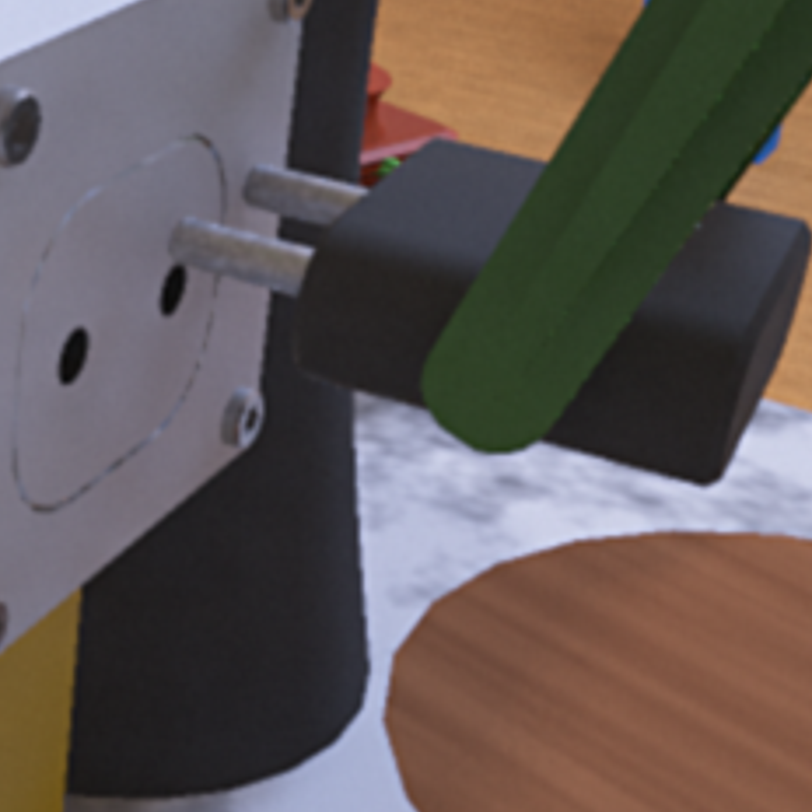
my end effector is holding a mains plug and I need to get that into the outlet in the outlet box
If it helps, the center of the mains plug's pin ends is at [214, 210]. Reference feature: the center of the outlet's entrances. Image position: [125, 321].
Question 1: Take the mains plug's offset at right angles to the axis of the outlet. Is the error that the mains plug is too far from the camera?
Yes
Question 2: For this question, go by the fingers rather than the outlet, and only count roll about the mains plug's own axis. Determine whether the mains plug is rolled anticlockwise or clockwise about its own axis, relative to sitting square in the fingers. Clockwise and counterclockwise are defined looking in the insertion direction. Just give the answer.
clockwise
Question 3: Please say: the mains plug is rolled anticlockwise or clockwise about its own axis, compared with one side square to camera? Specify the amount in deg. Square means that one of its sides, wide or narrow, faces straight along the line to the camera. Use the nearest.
anticlockwise, 21 degrees
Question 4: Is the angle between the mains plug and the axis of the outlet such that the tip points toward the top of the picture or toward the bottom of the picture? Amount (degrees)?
down, 1 degree
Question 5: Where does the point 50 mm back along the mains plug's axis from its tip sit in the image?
[749, 345]
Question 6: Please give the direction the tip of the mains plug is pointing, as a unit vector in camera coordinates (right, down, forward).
[-0.88, -0.26, 0.40]
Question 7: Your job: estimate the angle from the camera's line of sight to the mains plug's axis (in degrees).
72 degrees
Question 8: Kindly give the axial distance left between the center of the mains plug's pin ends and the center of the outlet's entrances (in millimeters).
1.1 mm
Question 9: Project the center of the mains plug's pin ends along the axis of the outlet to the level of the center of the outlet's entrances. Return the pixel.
[203, 208]
